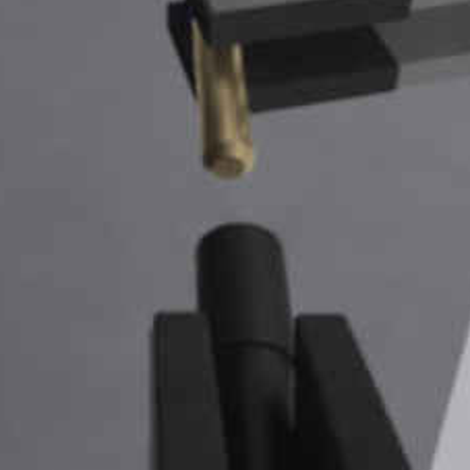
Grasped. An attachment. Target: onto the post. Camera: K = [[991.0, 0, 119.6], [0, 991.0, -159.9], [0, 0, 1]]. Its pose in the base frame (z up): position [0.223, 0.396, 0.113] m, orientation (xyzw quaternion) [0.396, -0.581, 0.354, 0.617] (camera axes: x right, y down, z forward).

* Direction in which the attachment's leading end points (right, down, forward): [0.04, -0.46, 0.89]
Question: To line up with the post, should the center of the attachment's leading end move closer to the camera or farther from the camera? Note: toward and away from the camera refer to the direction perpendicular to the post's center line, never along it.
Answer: Closer
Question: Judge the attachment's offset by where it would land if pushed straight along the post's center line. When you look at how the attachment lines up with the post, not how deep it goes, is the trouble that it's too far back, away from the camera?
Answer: Yes
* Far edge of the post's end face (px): (230, 179)
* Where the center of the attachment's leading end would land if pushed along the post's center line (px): (232, 187)
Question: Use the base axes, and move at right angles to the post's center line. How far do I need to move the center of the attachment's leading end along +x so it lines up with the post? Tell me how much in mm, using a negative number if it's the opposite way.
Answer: 3.7
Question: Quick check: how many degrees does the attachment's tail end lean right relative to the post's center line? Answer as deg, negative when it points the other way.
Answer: -1
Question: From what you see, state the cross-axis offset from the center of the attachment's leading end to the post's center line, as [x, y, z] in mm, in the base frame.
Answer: [3.7, 0.2, -1.0]
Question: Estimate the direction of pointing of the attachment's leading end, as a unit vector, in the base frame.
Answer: [0.02, -1.00, 0.02]
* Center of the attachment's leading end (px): (239, 252)
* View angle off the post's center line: 48°
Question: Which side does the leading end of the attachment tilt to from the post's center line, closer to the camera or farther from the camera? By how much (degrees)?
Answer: Farther, 2°
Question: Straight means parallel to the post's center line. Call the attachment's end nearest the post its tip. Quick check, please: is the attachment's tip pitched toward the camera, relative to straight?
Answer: No
